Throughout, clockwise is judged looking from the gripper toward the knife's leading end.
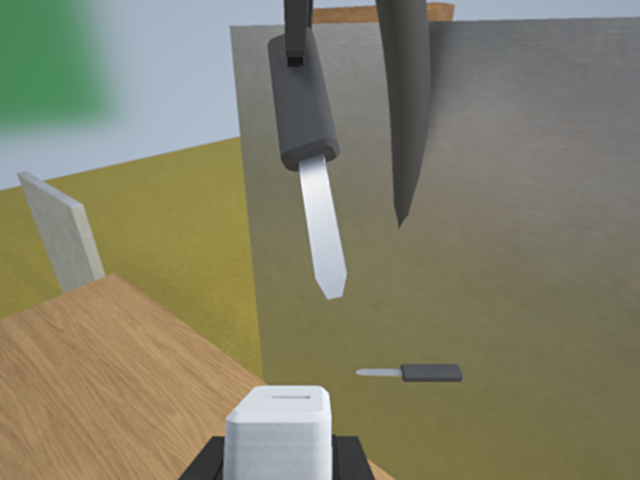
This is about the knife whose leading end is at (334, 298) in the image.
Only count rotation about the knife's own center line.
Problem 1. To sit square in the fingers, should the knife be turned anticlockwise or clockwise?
Anticlockwise
